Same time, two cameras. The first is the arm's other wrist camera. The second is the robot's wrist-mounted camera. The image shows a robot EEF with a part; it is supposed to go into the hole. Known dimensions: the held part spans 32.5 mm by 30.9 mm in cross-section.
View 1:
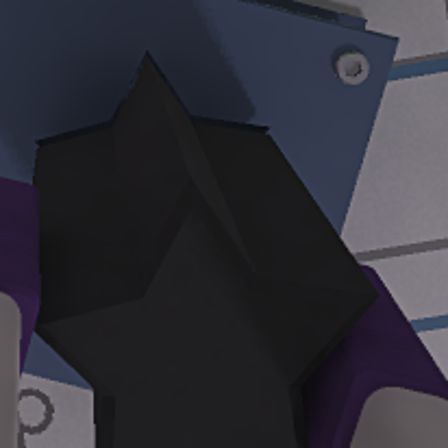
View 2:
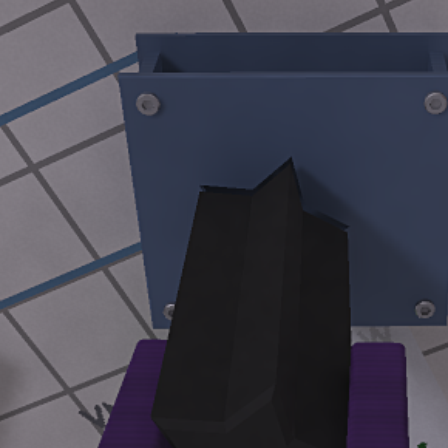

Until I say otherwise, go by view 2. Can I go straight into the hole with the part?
Yes. It's lined up and straight, so push it straight in.
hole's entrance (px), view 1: (153, 171)
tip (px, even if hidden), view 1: (154, 176)
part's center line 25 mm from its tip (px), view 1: (165, 221)
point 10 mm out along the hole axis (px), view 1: (157, 187)
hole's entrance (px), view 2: (269, 227)
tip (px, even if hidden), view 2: (268, 230)
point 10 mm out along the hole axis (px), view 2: (266, 251)
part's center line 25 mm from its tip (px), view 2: (262, 293)
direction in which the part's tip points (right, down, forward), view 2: [-0.03, -0.58, 0.81]
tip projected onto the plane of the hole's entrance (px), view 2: (268, 226)
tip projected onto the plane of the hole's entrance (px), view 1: (153, 173)
